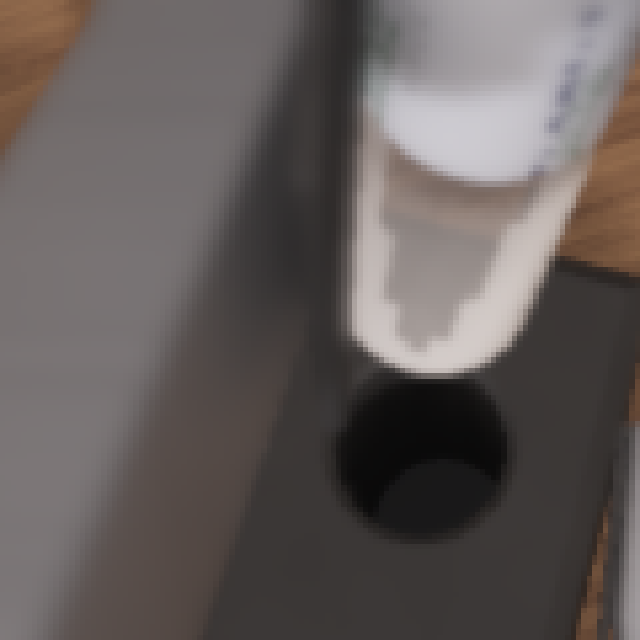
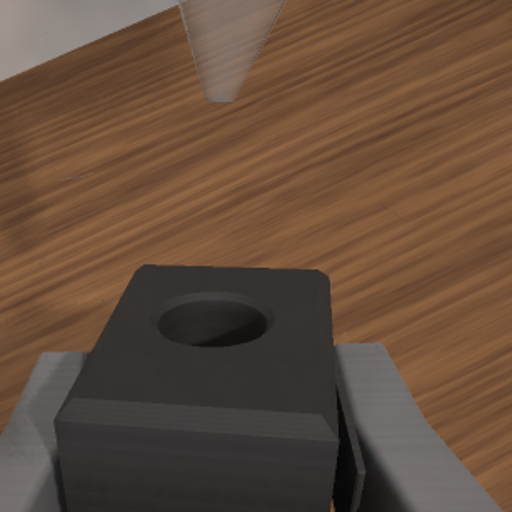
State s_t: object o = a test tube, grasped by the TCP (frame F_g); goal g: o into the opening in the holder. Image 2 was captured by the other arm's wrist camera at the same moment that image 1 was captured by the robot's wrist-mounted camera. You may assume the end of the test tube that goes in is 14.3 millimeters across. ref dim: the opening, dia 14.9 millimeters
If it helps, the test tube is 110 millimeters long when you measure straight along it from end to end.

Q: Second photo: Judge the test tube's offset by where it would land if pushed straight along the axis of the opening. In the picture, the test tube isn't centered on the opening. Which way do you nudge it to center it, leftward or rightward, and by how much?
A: Leftward, 0.8 mm
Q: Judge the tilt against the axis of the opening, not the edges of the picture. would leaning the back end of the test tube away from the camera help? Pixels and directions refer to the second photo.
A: no
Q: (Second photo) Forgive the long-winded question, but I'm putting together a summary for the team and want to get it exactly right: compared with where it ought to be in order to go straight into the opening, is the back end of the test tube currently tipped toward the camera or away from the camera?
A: Away
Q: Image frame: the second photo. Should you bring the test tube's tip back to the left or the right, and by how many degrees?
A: The right, 6°
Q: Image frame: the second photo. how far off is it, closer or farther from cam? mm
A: farther, 4.5 mm
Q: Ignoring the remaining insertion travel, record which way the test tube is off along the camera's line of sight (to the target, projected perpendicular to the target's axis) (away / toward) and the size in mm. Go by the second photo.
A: Away, 4.5 mm
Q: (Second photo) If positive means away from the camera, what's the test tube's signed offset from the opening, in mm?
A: +4.5 mm
